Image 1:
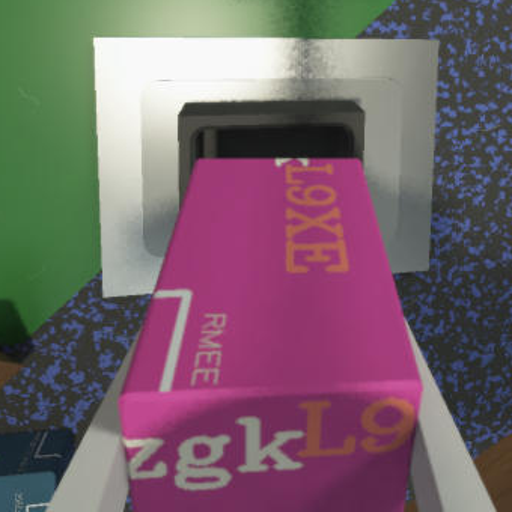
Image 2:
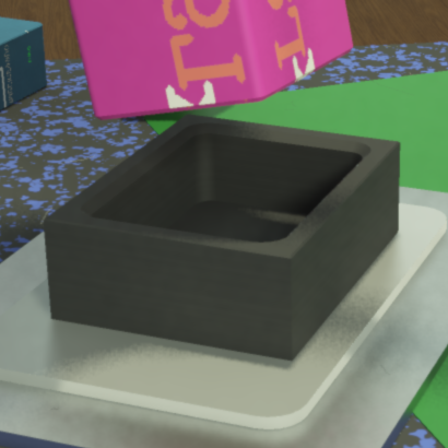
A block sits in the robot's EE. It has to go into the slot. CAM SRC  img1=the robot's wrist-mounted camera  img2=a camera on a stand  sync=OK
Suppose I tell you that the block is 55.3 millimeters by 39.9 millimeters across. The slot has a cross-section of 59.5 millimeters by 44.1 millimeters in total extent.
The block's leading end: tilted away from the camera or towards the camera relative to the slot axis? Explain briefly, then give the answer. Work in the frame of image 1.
If it were straight, the block would be seen about 24° from end-on
It's seen about 36° from end-on
Its rear end leans 36 - 24 = 12° away from the camera, so its leading end points towards the camera
Answer: Towards
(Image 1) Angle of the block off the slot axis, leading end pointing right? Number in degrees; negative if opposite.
7
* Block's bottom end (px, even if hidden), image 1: [278, 207]
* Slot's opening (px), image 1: [274, 184]
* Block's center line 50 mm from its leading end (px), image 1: [276, 331]
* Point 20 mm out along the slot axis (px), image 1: [278, 205]
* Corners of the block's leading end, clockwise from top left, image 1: [197, 159], [358, 159], [351, 250], [202, 253]
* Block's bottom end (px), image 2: [230, 84]
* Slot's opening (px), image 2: [233, 177]
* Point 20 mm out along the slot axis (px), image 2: [230, 93]
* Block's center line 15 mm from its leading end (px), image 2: [217, 17]
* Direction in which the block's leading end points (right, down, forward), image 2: [0.17, 0.95, 0.27]
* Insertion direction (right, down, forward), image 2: [-0.01, 0.91, 0.42]
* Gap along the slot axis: 22.1 mm
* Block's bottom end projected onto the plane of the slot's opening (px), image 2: [233, 177]
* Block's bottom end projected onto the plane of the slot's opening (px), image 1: [274, 184]
